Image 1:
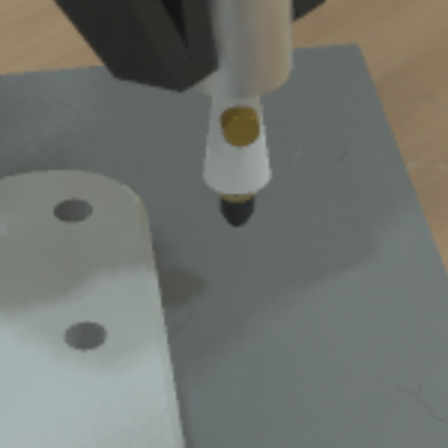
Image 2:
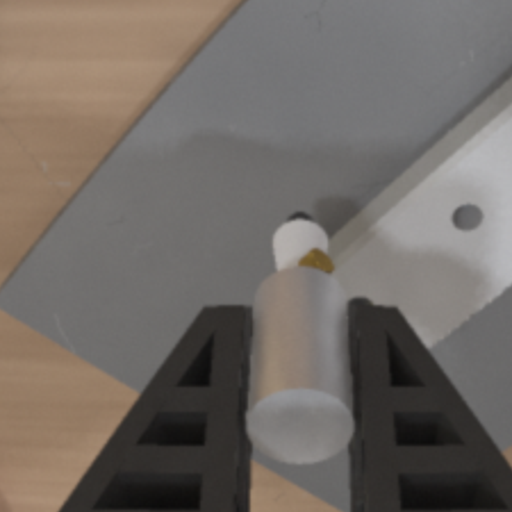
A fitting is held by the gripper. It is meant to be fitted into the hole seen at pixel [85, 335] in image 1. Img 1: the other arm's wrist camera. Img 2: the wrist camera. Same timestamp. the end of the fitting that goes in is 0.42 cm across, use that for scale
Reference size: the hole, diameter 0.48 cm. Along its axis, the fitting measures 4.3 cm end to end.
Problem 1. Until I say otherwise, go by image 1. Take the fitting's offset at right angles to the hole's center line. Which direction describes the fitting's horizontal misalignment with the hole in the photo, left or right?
Right
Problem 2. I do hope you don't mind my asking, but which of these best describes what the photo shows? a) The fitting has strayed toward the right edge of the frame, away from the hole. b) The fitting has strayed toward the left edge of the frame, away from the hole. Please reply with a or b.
a
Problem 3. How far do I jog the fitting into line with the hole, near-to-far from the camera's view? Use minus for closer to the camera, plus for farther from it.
-17.3 mm
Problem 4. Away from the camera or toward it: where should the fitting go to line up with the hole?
Toward it
